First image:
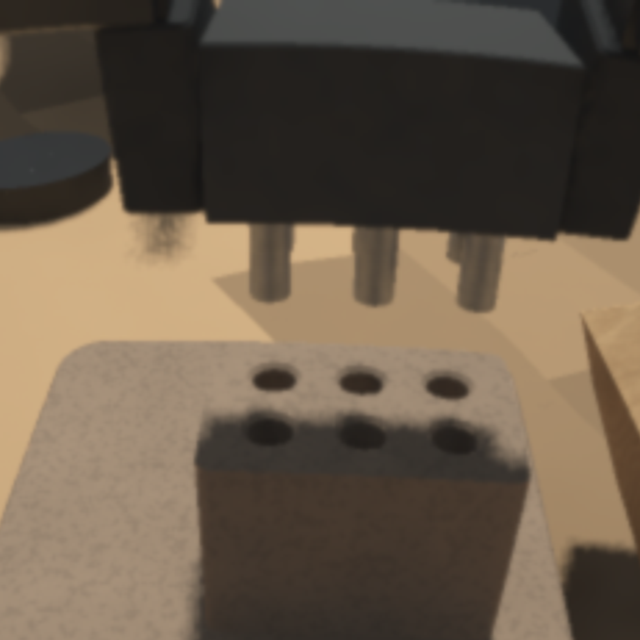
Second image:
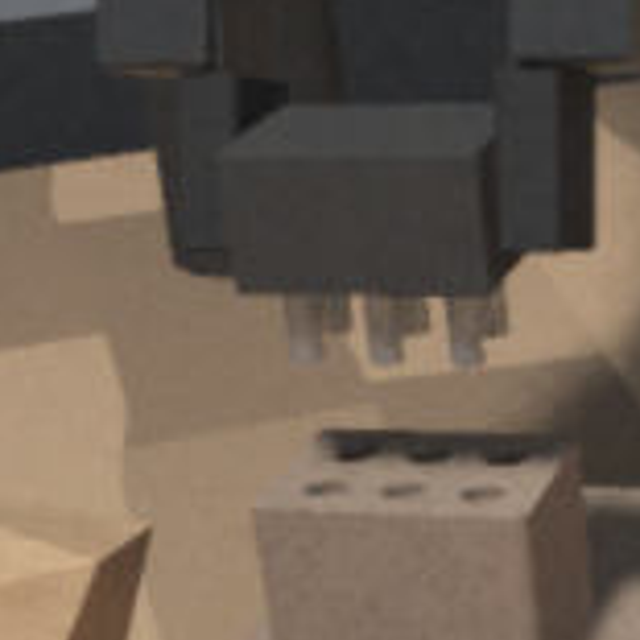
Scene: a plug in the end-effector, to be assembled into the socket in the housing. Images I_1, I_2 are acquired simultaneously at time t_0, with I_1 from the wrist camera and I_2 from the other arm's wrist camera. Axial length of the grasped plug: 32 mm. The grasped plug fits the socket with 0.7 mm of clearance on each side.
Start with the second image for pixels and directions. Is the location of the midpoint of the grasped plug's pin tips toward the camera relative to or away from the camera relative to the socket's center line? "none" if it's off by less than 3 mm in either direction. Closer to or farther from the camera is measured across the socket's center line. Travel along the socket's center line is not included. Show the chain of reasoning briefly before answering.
The second image: lower end at (401, 345), socket at (417, 470)
The first image: lower end at (372, 273), socket at (362, 404)
Let g be the gap along the axis, d the offset away from the second image's camera, and s the offset to the right in the second image
s ≈ -0.1 mm
In the second image it looks 18.1 mm out along the axis: 0.92 g + 0.39 d = 18.1
In the first image it looks 16.3 mm out along the axis: 0.82 g - 0.52 d - 0.24 s = 16.3
Solving: g = 19.7 mm, d = -0.2 mm
Answer: none
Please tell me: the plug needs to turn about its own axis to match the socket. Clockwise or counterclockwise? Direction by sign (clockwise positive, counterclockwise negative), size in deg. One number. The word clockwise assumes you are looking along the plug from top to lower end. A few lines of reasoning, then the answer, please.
Across its lower end, its midline runs from (312, 344) to (492, 347)
Matched to the socket, that would run from (312, 344) to (492, 347)
So it's rolled about 0°
Answer: 0
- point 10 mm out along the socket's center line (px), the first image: (367, 341)
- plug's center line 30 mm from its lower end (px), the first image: (387, 36)
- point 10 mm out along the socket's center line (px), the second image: (410, 407)
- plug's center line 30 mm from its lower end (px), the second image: (376, 142)
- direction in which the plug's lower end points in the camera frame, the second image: [0.07, 0.90, 0.43]
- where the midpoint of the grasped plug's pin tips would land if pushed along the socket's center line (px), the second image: (417, 471)
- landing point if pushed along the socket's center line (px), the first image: (362, 403)
